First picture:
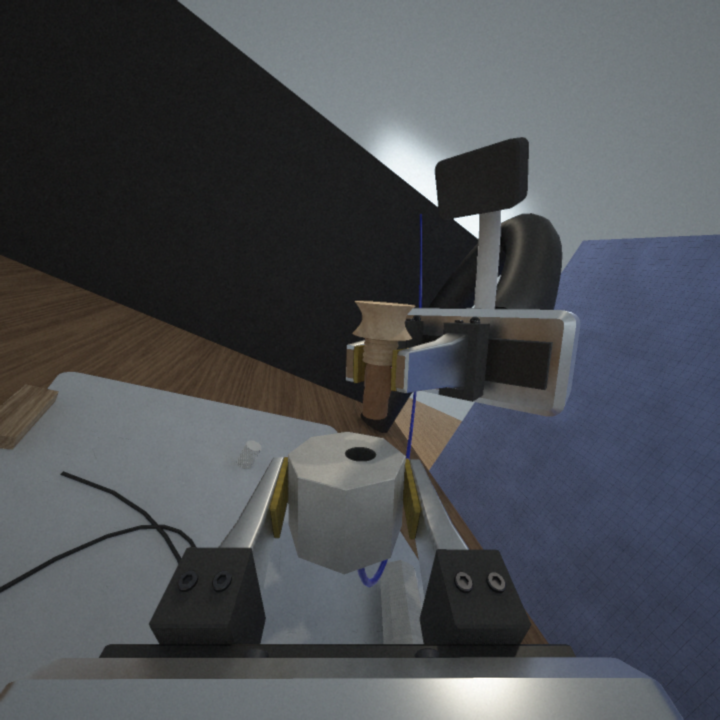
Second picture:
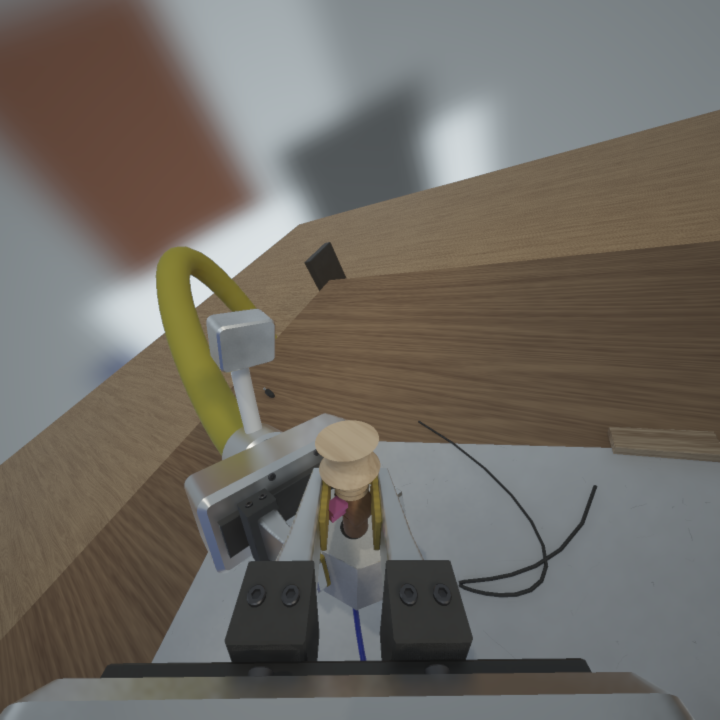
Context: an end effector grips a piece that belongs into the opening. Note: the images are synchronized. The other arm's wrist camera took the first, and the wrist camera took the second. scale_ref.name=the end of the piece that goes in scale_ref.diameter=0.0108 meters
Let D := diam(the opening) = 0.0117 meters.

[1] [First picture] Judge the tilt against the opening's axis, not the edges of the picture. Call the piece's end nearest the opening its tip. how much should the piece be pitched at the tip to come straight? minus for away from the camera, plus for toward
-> +4.2°

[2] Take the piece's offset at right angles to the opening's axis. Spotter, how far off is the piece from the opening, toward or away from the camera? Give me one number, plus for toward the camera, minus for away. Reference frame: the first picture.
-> -8.9 mm

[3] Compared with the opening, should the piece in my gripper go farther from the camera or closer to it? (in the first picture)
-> It should go closer to the camera.

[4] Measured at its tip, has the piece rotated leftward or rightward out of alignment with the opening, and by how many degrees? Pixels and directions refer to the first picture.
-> Leftward, 2.9°

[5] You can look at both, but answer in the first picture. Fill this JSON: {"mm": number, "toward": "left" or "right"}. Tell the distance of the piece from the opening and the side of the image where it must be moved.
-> {"mm": 5.3, "toward": "left"}

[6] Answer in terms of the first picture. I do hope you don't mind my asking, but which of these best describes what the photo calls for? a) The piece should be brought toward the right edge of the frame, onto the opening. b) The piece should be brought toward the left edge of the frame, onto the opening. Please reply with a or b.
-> b

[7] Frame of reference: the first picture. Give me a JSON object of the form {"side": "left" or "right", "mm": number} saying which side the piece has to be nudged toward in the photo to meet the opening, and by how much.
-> {"side": "left", "mm": 5.3}
